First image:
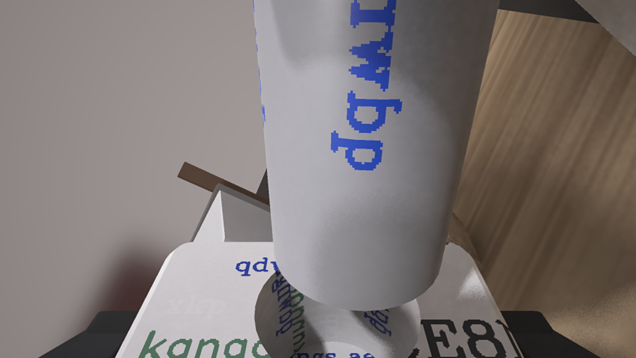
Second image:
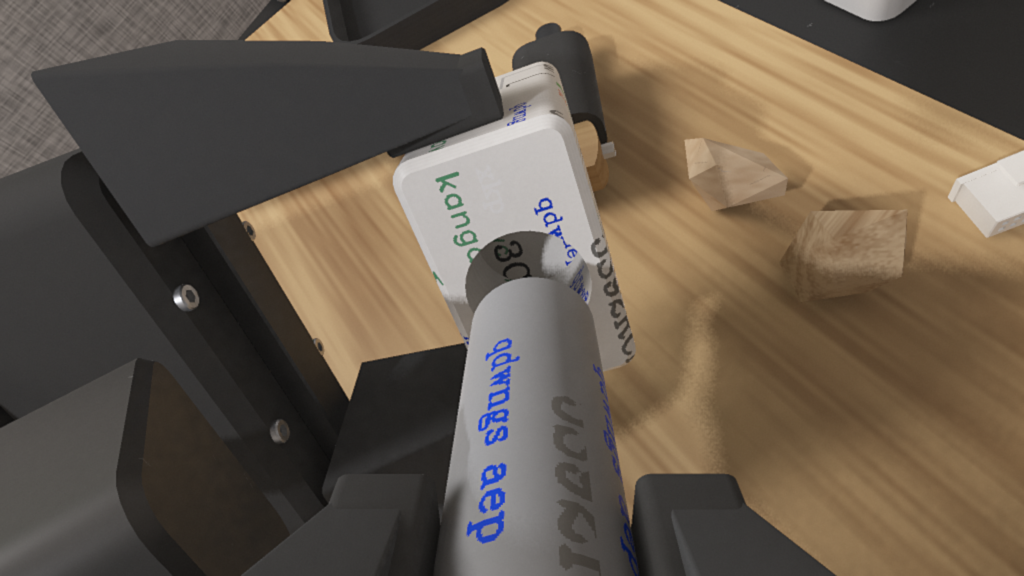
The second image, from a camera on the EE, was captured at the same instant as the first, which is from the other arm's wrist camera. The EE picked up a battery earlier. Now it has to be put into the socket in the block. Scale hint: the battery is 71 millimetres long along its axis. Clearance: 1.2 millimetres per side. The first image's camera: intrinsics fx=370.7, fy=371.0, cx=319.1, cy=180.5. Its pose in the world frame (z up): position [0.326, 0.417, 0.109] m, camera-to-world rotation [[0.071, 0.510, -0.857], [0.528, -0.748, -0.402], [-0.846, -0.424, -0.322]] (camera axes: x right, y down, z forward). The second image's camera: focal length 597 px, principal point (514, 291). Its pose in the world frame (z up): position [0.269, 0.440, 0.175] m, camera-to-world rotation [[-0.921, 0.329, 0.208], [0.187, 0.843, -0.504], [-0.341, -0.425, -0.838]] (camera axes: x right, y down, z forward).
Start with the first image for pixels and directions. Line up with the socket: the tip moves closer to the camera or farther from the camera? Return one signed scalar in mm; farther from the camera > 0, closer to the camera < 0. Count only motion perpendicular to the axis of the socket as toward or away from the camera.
-0.4
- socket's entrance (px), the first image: (336, 306)
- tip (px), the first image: (356, 246)
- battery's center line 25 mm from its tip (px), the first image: (369, 42)
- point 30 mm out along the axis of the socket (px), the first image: (343, 103)
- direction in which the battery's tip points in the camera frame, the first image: [0.00, 0.86, 0.51]
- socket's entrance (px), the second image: (528, 288)
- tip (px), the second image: (533, 330)
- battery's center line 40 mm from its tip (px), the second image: (535, 524)
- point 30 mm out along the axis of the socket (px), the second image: (527, 392)
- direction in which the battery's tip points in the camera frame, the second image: [0.02, -0.49, 0.87]
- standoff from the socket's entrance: 10.9 mm
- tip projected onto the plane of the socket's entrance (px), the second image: (532, 298)
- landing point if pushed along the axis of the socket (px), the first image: (352, 305)

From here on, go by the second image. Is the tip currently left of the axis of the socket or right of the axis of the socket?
right

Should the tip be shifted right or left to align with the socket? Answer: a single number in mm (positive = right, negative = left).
-0.9
